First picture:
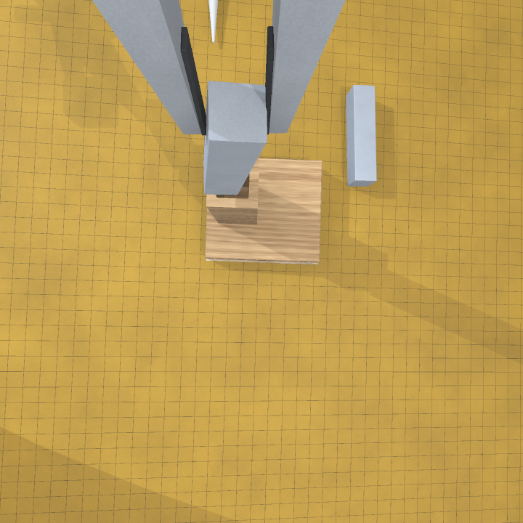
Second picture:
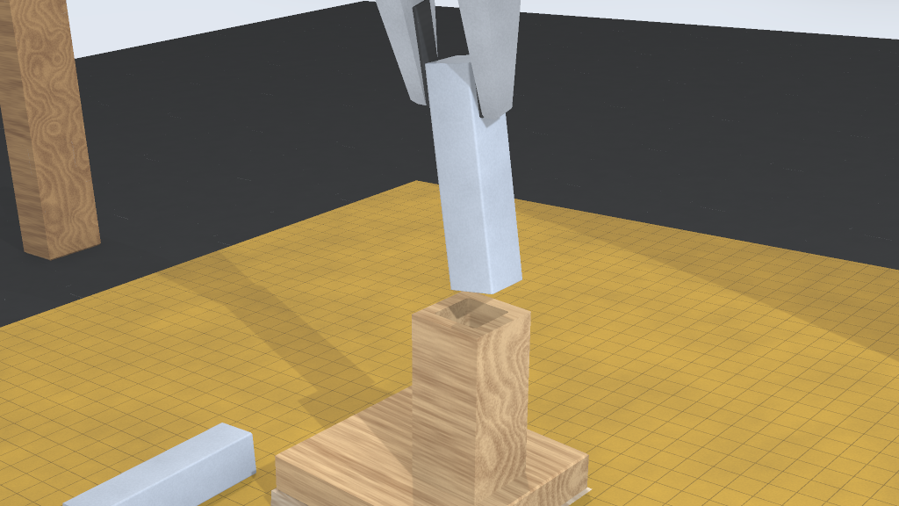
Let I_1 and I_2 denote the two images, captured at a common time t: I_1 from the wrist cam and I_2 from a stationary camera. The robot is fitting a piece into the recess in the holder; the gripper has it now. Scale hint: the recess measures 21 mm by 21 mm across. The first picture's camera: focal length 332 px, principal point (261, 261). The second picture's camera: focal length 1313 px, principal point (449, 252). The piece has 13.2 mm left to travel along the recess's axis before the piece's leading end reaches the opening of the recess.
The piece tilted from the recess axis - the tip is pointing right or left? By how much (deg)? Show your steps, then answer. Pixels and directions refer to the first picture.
Tip at (220, 177)
50 mm back along its center line: (228, 148)
If it were straight, that would be at (209, 146)
The difference has a component of 17.2 px right
At about 2.22 px/mm, that's 17.2 / 2.22 = 7.7 mm
Its back end leans asin(7.7 / 50) = 9° that way, so its tip points left
Answer: Left, 9°
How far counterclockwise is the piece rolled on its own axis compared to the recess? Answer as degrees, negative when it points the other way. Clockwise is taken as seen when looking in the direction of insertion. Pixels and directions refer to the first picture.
+3
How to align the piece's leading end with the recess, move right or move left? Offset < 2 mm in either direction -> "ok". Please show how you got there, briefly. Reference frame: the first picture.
Tip at (220, 177), recess at (232, 181)
Gap along the axis ≈ 13.2 mm
Pushed straight in, it lands at (223, 183)
Its miss has a component of 9.9 px left
Scale that way ≈ 1.56 px/mm
Offset = 9.9 / 1.56 = 6.3 mm
Answer: Right
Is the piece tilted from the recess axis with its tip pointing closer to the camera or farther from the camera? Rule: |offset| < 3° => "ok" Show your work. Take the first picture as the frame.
Tip at (220, 177)
50 mm back along its center line: (228, 148)
If it were straight, that would be at (209, 146)
The difference has a component of 7.2 px closer to the camera
At about 2.2 px/mm, that's 7.2 / 2.2 = 3.3 mm
Its back end leans asin(3.3 / 50) = 4° that way, so its tip points farther from the camera
Answer: Farther
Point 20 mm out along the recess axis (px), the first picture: (230, 172)
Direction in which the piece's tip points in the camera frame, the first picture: [-0.19, 0.01, 0.98]
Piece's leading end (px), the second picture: (486, 284)
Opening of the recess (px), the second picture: (471, 312)
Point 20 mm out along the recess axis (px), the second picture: (472, 265)
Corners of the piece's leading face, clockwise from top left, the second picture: (449, 289), (481, 275), (523, 279), (492, 294)
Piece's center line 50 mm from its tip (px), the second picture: (472, 156)
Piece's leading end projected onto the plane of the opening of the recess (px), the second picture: (486, 316)
